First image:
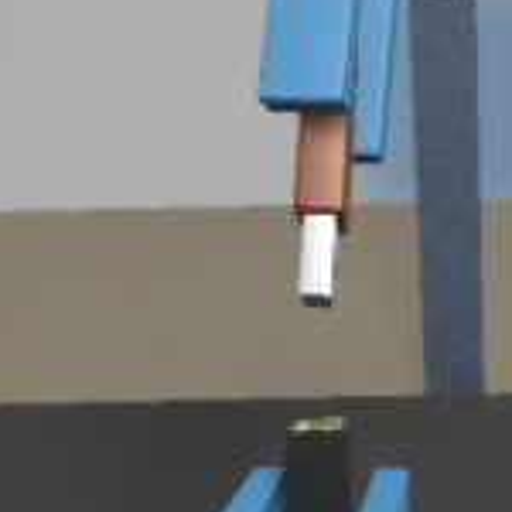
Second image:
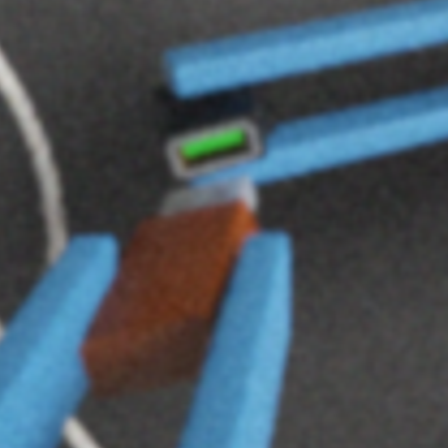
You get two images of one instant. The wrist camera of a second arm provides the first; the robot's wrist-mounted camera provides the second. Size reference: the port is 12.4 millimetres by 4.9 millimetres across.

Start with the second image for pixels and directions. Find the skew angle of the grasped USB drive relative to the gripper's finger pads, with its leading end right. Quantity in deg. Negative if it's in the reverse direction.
0

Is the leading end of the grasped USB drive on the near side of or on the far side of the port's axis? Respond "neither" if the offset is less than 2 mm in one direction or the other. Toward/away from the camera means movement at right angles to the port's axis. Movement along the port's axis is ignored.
neither

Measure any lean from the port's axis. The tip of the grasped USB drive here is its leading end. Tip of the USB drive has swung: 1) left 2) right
2

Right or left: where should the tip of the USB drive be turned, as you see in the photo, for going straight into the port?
left

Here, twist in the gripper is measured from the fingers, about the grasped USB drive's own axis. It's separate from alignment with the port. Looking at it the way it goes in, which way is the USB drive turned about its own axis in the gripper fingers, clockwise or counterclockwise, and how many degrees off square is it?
14° counterclockwise

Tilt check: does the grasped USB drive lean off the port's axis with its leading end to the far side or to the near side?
far side
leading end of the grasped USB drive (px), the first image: (317, 302)
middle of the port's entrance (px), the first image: (319, 424)
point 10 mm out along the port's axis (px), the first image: (317, 357)
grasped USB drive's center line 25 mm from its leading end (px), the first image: (327, 141)
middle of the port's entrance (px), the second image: (214, 149)
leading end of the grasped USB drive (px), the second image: (213, 196)
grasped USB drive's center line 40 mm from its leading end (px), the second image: (158, 339)
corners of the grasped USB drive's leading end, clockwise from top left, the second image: (169, 192), (247, 173), (256, 201), (178, 219)
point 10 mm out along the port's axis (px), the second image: (213, 174)
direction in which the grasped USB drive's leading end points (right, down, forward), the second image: [0.01, -0.23, 0.97]
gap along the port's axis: 18.2 mm
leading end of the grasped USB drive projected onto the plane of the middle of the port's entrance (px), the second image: (214, 148)
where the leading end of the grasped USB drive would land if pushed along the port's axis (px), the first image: (320, 424)

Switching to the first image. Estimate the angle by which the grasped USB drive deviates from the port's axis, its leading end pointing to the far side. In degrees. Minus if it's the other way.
-7

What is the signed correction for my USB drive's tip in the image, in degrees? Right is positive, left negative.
5°

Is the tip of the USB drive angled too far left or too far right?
Too far left
